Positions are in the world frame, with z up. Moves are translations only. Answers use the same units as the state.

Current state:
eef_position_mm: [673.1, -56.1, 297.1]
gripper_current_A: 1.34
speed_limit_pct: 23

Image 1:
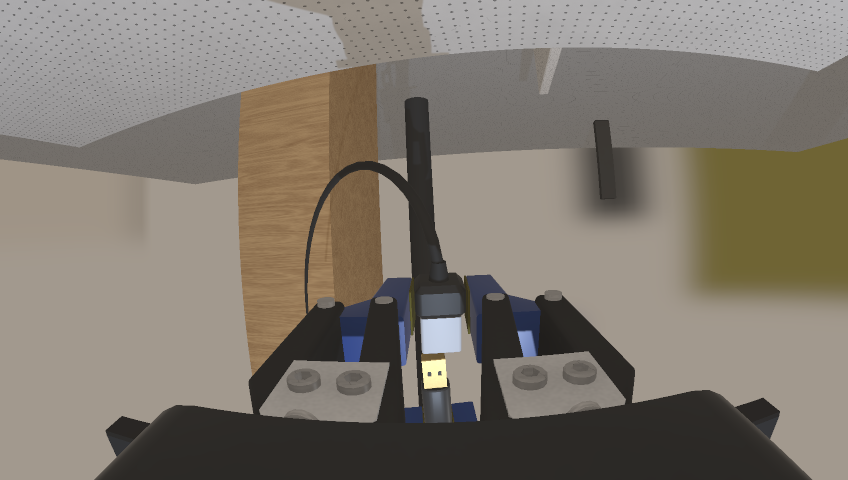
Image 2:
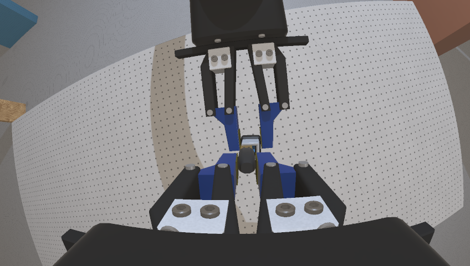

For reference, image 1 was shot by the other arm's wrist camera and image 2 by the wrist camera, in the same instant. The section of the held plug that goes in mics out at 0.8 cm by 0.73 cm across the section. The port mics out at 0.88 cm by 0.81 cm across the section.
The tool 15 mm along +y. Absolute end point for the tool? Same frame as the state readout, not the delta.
[673.1, -41.1, 297.1]
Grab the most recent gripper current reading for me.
1.34 A
